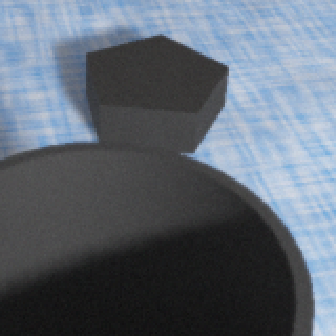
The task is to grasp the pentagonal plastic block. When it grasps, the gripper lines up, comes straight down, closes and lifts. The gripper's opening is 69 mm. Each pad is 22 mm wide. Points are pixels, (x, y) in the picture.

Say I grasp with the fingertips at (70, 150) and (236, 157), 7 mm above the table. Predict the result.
A finger catches its edge, and pushes it aside.
